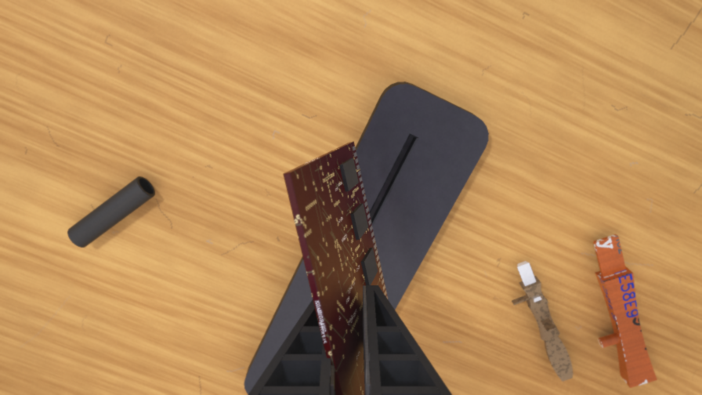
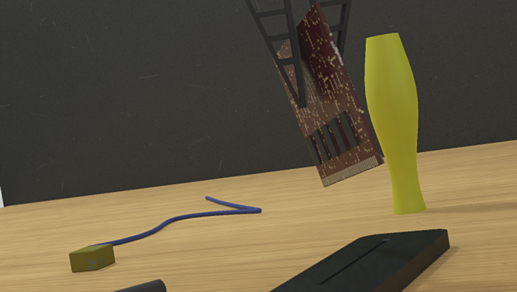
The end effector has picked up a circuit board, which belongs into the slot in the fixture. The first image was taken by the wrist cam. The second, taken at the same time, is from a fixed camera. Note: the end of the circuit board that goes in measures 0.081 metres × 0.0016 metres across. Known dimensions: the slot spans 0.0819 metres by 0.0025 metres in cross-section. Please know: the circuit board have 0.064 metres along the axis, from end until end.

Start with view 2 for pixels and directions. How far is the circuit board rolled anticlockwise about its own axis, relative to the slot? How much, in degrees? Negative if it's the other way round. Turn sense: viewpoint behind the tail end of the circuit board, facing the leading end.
39
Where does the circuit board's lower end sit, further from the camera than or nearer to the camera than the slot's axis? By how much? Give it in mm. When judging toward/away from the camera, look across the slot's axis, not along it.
Further, 2.2 mm
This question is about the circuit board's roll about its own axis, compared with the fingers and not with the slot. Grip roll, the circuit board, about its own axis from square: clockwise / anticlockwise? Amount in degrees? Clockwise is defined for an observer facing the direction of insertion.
Anticlockwise, 13°
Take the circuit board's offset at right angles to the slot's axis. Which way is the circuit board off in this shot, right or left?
It's off to the right.
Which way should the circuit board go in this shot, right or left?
It should go left.
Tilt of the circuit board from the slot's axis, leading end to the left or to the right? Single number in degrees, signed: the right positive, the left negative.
13
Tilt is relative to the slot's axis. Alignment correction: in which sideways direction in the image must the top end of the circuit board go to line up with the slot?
Right
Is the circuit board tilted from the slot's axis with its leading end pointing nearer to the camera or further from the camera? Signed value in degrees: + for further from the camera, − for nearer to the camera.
-5
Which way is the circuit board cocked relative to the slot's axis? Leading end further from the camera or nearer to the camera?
Nearer
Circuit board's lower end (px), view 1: (378, 263)
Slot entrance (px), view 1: (364, 232)
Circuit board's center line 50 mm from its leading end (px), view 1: (343, 329)
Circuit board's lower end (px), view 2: (351, 176)
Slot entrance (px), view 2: (356, 259)
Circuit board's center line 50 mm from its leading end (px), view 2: (305, 63)
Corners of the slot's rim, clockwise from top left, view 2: (316, 283), (382, 239), (388, 239), (322, 283)
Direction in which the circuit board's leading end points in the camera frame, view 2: [0.37, 0.93, -0.07]
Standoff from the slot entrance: 33.3 mm
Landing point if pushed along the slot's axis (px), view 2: (363, 257)
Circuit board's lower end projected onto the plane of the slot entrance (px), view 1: (373, 227)
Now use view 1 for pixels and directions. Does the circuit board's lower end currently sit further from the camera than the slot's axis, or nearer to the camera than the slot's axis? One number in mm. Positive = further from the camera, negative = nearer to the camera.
-1.6
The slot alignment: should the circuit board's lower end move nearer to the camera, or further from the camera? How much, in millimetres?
Further, 1.6 mm
